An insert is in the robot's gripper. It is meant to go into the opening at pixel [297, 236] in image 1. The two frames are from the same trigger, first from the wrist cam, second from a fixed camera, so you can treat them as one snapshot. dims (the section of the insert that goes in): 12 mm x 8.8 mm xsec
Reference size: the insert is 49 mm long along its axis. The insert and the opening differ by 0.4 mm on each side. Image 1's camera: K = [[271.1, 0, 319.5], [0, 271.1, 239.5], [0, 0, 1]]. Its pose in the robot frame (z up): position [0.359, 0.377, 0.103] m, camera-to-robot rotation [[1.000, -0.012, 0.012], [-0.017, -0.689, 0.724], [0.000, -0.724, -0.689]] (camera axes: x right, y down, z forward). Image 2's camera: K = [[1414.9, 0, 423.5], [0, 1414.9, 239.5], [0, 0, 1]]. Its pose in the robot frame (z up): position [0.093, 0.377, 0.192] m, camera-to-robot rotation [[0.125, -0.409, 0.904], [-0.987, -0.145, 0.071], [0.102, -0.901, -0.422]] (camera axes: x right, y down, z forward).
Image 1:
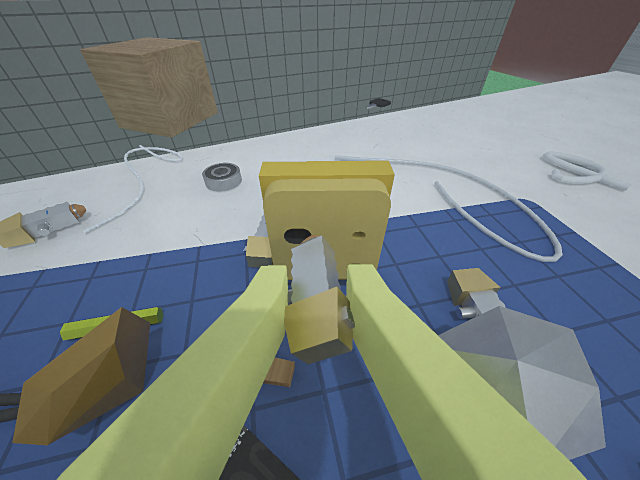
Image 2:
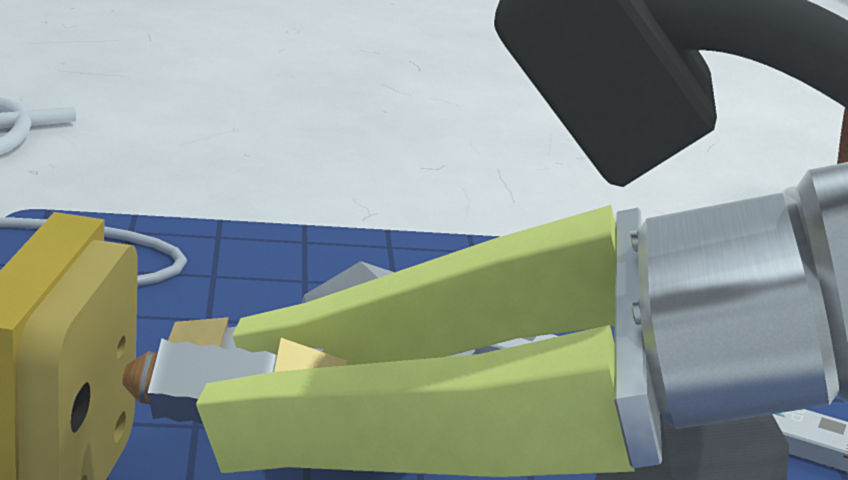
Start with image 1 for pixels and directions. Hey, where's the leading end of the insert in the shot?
[312, 238]
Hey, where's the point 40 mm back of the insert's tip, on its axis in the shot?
[319, 325]
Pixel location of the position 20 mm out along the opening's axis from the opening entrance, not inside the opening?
[295, 270]
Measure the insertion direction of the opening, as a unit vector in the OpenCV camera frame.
[-0.02, -0.69, 0.72]
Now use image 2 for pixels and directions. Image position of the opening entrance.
[80, 407]
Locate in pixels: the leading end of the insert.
[125, 374]
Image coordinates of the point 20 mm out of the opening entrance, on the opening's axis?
[169, 421]
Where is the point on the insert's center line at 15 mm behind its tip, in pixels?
[192, 383]
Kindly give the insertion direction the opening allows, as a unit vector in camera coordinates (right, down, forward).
[-0.99, -0.15, 0.07]
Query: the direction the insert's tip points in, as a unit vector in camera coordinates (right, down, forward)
[-0.99, -0.12, 0.02]
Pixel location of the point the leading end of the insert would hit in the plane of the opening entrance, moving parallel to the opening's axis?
[91, 369]
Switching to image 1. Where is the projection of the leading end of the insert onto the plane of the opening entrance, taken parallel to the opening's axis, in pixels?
[312, 226]
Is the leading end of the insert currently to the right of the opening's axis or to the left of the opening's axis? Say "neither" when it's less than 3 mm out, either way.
Right
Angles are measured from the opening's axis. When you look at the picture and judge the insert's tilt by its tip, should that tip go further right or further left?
The tip should go further right.
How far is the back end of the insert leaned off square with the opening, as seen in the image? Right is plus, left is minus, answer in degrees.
3°
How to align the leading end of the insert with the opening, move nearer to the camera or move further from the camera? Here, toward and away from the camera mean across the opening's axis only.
Further
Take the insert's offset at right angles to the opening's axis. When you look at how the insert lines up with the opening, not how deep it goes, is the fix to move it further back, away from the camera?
Yes
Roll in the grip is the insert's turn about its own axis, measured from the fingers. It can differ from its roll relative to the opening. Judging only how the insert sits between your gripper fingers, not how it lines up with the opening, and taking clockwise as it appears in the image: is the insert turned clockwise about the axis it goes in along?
No
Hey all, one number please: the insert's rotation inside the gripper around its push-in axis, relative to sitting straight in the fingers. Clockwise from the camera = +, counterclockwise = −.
-28°
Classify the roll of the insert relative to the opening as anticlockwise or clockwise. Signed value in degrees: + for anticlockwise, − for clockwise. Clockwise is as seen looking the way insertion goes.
28
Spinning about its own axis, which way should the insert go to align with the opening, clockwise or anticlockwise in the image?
It should go clockwise.
